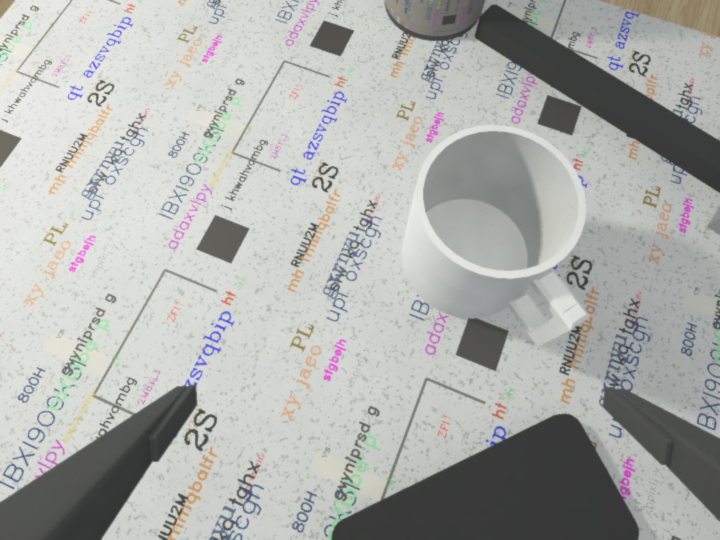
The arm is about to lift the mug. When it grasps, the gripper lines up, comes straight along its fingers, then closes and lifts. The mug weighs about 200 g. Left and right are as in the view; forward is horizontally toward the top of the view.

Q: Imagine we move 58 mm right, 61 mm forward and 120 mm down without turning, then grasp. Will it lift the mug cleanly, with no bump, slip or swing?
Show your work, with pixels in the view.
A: Open fingertips: [397, 289] and [587, 291]
Their height above the table: 50 mm
Way in: clear.
The fingers overlap it by 21 mm from their tips.
Width at the pads: 48 mm
Once gripped, the pads press on it head-on.
Weight: about 200 g
Center of mass: [484, 243]
The pads can hold that.
Answer: Yes
